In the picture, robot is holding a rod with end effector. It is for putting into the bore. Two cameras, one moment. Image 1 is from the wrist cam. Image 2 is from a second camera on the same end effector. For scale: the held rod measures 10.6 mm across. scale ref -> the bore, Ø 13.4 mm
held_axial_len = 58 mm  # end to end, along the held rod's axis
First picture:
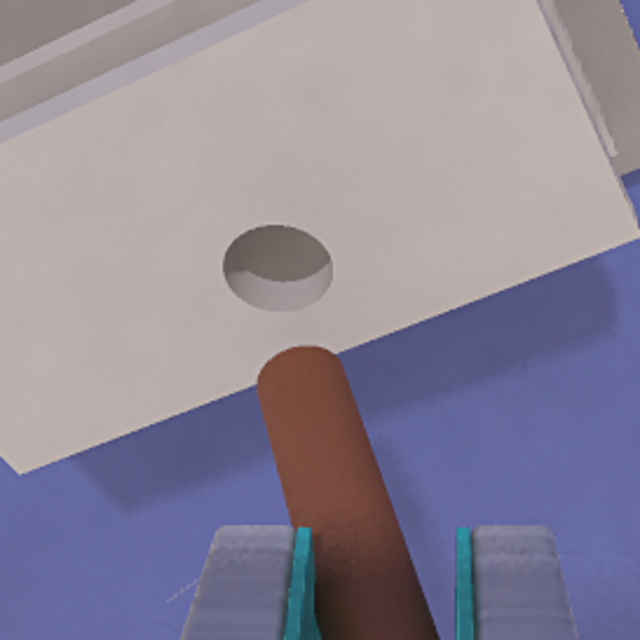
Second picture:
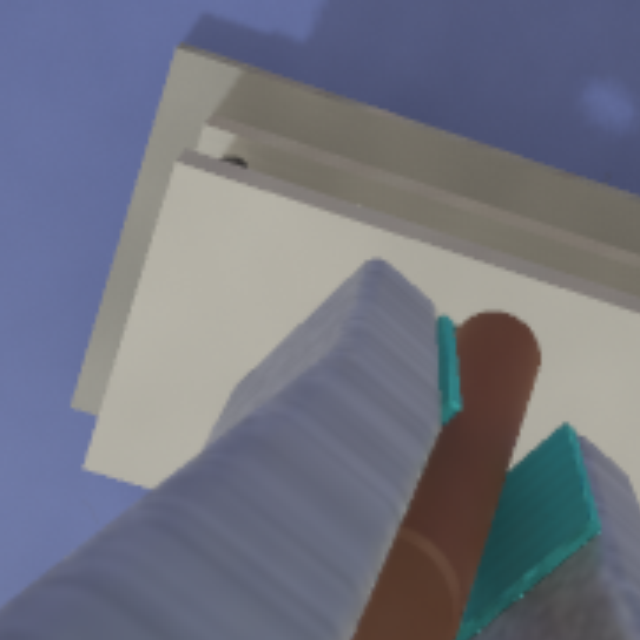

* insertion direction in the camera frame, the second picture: [0.01, -0.27, 0.96]
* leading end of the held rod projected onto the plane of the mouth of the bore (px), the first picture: (304, 321)
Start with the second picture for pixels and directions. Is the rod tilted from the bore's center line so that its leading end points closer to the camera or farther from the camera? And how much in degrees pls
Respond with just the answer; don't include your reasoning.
farther, 11°
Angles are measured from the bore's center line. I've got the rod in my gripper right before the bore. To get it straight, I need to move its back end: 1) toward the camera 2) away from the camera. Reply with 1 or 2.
2
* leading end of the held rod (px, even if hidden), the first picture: (299, 377)
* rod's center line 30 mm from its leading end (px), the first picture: (358, 569)
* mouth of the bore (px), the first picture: (278, 269)
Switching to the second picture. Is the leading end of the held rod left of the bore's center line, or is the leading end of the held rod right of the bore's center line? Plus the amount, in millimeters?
right, 4.7 mm
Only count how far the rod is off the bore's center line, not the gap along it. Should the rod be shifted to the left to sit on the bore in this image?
Yes
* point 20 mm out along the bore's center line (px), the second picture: (464, 456)
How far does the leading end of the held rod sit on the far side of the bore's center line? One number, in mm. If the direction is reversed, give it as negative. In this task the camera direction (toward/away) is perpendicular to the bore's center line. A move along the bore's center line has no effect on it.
-7.2
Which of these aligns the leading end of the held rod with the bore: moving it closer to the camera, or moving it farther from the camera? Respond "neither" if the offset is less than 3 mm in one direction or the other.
farther
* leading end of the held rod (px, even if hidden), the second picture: (495, 354)
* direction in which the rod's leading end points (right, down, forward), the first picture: [-0.29, -0.56, 0.78]
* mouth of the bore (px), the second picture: (458, 373)
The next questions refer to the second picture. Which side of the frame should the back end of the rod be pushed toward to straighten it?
Right
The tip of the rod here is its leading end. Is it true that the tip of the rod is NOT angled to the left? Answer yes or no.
yes
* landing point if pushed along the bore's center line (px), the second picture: (490, 317)
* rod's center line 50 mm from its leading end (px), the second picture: (406, 547)
